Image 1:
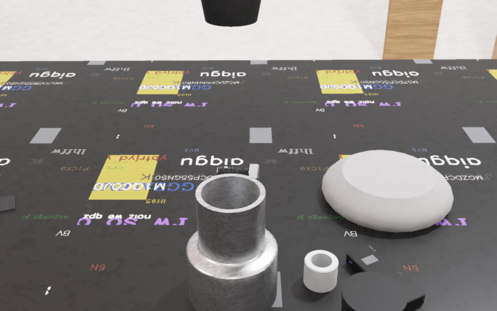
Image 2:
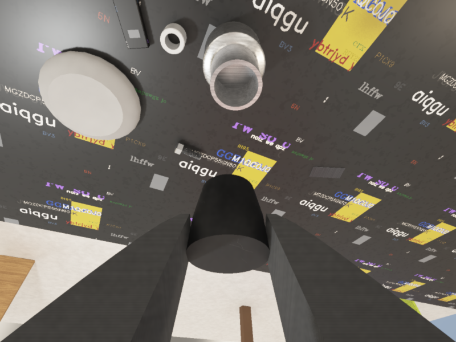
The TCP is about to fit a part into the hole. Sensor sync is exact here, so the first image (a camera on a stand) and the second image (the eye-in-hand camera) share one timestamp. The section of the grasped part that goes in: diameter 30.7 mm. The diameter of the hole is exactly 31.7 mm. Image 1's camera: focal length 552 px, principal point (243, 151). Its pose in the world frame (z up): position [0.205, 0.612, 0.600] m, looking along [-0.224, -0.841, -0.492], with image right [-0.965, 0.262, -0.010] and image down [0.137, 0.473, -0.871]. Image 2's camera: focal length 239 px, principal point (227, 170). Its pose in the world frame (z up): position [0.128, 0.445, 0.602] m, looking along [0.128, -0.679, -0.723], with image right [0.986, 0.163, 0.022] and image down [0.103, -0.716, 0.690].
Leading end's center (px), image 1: (231, 19)
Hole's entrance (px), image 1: (230, 192)
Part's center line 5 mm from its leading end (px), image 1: (231, 9)
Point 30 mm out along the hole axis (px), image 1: (229, 142)
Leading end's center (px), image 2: (227, 192)
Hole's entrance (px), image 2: (236, 86)
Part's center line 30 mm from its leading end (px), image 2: (227, 250)
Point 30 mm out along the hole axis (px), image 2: (238, 107)
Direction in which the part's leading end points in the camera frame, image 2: [0.00, -0.70, 0.71]
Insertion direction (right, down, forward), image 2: [-0.02, -0.69, 0.72]
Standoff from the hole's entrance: 88 mm
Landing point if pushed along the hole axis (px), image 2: (225, 103)
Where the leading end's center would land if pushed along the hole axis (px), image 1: (234, 177)

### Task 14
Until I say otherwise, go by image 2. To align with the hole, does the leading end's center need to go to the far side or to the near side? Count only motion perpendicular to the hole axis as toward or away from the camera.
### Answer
Near side

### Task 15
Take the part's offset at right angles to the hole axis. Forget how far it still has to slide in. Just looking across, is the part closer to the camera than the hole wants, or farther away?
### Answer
farther away

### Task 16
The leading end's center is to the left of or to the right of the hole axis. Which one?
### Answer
Left

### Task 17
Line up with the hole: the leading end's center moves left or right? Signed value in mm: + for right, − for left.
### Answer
9

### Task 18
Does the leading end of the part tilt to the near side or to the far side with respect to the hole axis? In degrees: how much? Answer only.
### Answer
Near side, 1 deg

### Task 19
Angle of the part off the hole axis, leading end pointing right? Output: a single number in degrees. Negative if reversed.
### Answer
1
